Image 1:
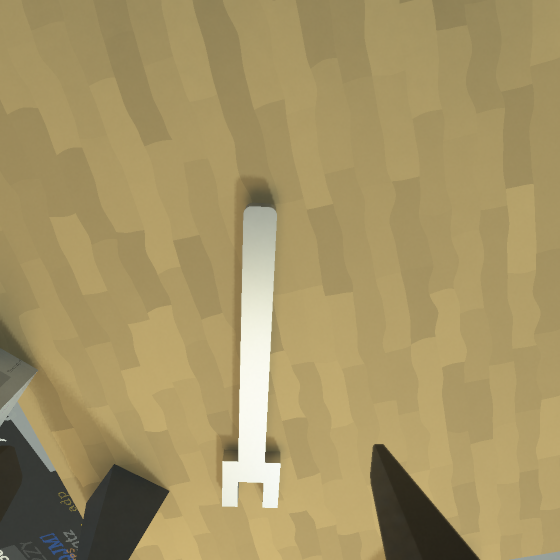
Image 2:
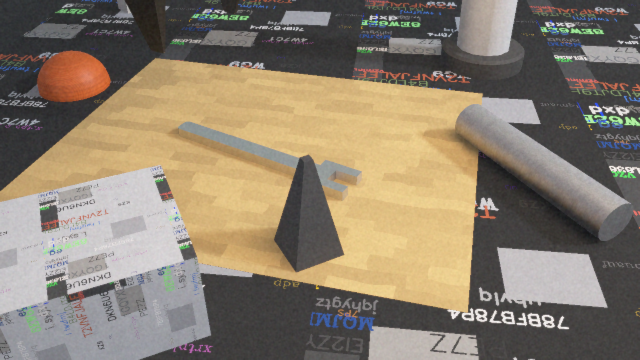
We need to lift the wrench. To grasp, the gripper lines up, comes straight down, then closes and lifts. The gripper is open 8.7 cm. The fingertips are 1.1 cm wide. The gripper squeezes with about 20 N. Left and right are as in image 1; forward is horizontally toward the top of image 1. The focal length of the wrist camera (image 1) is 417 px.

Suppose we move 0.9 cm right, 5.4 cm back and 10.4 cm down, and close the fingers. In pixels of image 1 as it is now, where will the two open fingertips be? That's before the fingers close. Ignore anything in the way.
(172, 389) and (338, 389)

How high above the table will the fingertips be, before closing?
0.6 cm

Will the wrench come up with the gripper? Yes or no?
Yes
